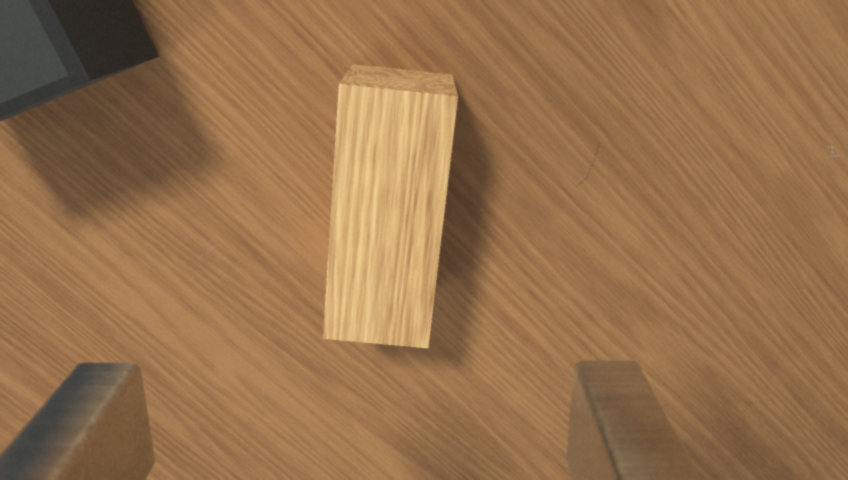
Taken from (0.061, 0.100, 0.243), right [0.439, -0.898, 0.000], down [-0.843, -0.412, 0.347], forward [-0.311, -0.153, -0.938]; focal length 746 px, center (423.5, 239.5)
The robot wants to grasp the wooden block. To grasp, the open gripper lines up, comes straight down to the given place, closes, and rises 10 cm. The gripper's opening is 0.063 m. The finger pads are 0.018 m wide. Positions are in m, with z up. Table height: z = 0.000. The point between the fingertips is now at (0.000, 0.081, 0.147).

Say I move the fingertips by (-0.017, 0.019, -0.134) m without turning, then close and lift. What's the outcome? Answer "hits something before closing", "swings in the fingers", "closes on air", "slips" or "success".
hits something before closing

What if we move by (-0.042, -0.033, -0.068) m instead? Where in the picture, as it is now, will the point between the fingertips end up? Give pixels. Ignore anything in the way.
(430, 438)

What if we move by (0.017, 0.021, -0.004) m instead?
(272, 254)

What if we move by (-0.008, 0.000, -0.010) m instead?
(344, 416)

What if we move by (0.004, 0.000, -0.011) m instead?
(375, 353)

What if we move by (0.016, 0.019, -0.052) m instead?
(326, 171)

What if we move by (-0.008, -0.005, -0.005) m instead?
(368, 445)

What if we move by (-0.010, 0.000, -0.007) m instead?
(338, 433)

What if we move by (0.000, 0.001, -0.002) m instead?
(357, 404)
